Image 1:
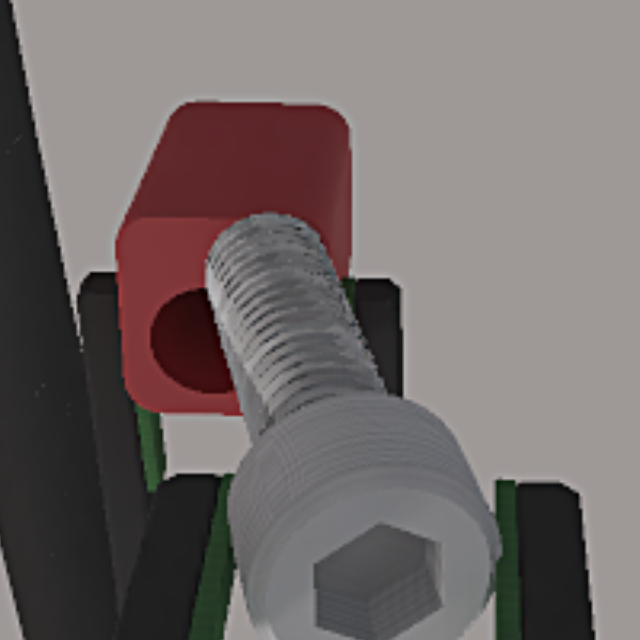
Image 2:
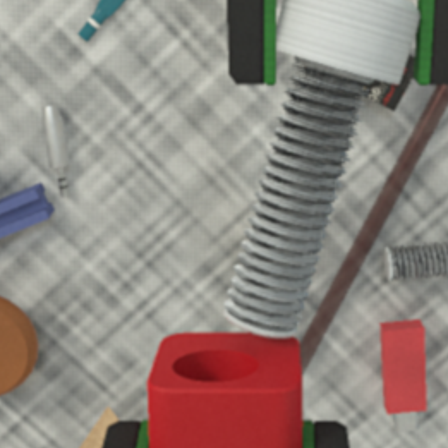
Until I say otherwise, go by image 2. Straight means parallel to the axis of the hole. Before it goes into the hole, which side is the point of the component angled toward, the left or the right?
It's angled toward the left.
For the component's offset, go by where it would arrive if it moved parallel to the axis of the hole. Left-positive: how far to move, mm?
9 mm
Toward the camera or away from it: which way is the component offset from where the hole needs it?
Away
